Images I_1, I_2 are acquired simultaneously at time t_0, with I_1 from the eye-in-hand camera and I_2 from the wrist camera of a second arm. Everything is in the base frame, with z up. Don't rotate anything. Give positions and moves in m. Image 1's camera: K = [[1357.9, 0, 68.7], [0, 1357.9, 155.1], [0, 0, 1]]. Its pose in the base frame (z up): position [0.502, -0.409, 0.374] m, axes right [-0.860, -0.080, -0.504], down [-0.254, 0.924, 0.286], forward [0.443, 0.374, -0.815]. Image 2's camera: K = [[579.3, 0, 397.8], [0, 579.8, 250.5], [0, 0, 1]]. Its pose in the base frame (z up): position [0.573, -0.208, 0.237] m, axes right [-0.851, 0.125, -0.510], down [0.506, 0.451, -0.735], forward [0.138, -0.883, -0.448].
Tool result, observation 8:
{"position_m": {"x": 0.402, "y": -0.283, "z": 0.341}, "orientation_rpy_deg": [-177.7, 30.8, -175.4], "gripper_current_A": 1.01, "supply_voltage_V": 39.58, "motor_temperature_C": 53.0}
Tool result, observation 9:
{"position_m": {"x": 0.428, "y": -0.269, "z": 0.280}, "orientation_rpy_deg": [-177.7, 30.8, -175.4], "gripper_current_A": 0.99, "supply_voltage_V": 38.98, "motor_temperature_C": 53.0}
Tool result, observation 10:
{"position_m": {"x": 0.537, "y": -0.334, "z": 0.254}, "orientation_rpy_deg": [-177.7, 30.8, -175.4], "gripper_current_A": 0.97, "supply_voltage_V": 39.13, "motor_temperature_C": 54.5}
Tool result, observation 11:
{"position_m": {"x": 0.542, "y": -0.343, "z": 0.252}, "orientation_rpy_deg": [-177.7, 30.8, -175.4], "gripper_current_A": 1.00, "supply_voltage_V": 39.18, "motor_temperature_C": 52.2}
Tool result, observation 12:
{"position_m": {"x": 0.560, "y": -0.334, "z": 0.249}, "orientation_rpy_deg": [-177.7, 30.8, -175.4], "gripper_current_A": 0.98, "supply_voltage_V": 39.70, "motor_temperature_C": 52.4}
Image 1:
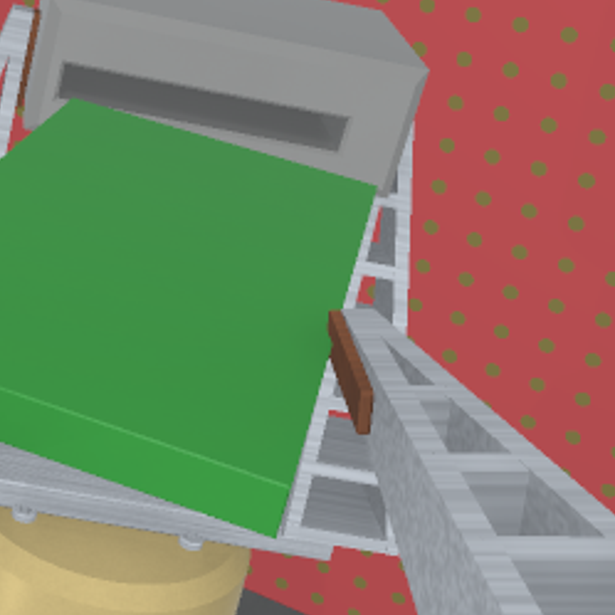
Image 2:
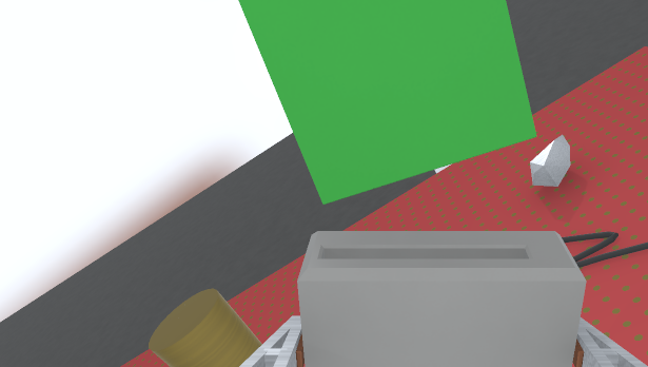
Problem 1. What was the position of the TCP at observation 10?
{"x": 0.537, "y": -0.334, "z": 0.254}
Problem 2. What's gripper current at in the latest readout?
0.98 A
